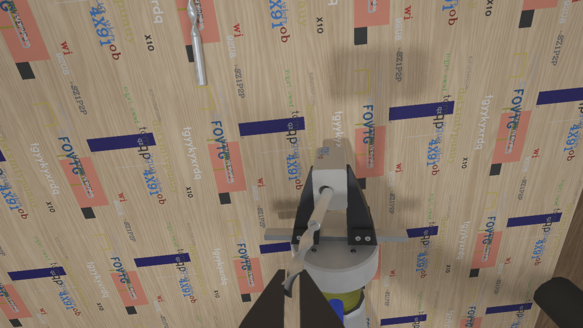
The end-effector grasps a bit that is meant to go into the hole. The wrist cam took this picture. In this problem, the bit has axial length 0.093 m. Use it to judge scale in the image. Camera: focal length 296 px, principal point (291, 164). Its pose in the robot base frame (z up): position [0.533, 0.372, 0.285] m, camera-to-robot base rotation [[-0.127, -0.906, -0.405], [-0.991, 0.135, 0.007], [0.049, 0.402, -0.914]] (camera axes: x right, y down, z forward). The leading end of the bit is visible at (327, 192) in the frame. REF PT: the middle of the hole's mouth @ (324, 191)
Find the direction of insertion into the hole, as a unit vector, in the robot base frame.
[0.00, -0.18, -0.98]
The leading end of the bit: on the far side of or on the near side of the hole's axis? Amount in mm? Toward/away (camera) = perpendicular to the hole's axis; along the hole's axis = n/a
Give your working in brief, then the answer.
Leading end at (327, 192), hole at (324, 191)
Gap along the axis ≈ 4.3 mm
Pushed straight in, it lands at (328, 189)
Its miss has a component of 2.5 px to the near side
Scale that way ≈ 1.17 px/mm
Offset = 2.5 / 1.17 = 2.1 mm
=> 2.1 mm to the near side
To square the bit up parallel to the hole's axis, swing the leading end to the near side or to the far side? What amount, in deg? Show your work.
Leading end at (327, 192)
50 mm back along its center line: (309, 234)
If it were straight, that would be at (325, 236)
The difference has a component of 0.8 px to the far side
At about 1.39 px/mm, that's 0.8 / 1.39 = 0.6 mm
Its back end leans asin(0.6 / 50) = 1° that way, so its leading end points to the near side
=> 1 degree to the far side
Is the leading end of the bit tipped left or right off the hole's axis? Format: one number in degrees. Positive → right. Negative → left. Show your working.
Leading end at (327, 192)
50 mm back along its center line: (309, 234)
If it were straight, that would be at (325, 236)
The difference has a component of 15.9 px left
At about 1.74 px/mm, that's 15.9 / 1.74 = 9.1 mm
Its back end leans asin(9.1 / 50) = 10° that way, so its leading end points right
=> 10
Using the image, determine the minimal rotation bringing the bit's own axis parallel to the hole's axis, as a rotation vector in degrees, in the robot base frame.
[11, -1, 0]
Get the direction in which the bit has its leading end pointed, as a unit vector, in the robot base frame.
[-0.01, -0.36, -0.93]
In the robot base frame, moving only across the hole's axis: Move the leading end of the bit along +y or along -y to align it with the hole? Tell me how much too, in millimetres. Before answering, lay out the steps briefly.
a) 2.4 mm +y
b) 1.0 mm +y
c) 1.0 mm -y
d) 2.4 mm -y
Move right ≈ -2.2 mm, along [-0.13, -0.97, 0.18]
Move to the far side ≈ 2.2 mm, along [-0.99, 0.13, -0.02]
y: -2.2 × -0.97 + 2.2 × 0.13 = 2.4 mm
=> a
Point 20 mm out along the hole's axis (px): (323, 206)
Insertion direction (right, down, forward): [0.14, -0.42, 0.90]
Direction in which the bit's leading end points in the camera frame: [0.31, -0.41, 0.85]
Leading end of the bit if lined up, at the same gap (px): (324, 194)
